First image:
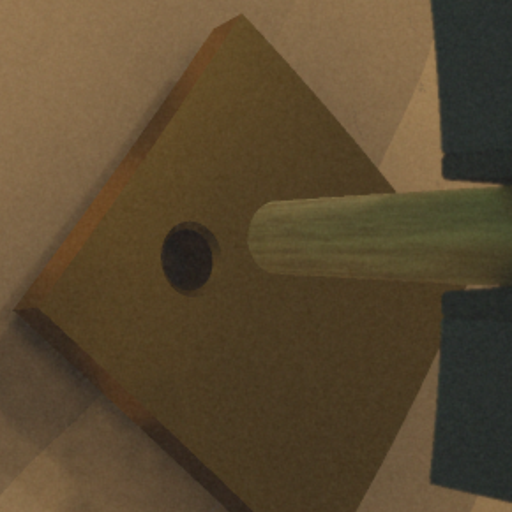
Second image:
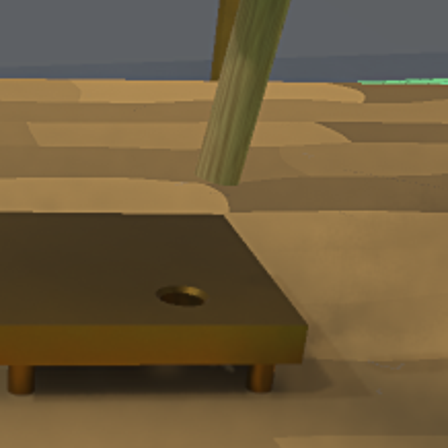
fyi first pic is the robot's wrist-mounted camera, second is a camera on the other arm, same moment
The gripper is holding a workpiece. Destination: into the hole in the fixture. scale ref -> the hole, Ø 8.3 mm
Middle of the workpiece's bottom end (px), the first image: (277, 237)
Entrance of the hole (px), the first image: (192, 259)
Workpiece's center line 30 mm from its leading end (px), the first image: (473, 236)
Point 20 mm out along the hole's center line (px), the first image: (289, 241)
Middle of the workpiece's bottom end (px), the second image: (216, 178)
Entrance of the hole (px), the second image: (182, 295)
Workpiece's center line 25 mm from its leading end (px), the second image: (258, 26)
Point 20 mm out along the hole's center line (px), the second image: (195, 187)
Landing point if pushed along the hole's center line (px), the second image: (201, 302)
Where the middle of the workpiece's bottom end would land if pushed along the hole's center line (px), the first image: (166, 258)
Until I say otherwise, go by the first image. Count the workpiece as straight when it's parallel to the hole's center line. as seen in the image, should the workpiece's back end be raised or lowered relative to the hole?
it should be raised.
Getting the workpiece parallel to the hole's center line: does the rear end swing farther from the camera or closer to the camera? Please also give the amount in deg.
Farther, 7°
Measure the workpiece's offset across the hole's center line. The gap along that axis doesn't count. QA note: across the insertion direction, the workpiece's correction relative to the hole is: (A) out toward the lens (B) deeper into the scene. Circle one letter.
B
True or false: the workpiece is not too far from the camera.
True
